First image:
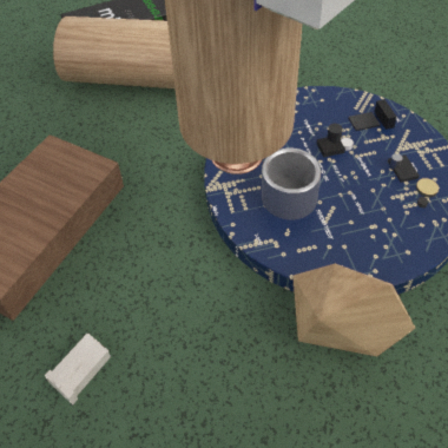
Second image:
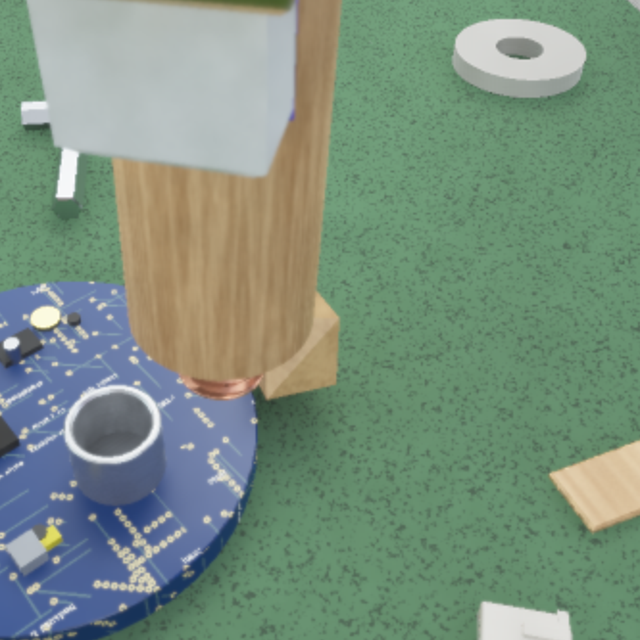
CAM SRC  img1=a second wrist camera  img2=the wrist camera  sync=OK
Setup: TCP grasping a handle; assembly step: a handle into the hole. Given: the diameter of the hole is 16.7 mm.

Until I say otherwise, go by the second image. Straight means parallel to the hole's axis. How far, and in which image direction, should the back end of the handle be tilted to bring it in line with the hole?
2° to the left
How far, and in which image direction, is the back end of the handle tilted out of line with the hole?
2° to the right
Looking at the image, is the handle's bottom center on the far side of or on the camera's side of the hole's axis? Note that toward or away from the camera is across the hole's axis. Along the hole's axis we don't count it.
camera's side
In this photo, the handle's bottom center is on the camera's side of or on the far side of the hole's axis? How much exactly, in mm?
camera's side, 13.0 mm
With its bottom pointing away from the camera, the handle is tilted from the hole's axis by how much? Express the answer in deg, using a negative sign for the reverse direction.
-1
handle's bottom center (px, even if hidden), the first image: (236, 154)
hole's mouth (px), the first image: (291, 168)
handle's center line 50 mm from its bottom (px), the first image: (234, 10)
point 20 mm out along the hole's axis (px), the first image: (294, 128)
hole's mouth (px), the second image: (112, 422)
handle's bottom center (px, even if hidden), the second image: (221, 368)
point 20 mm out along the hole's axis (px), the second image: (100, 358)
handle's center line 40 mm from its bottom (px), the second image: (220, 187)
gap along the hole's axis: 27.5 mm
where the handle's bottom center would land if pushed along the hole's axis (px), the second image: (225, 459)
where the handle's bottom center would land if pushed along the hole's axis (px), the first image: (238, 211)
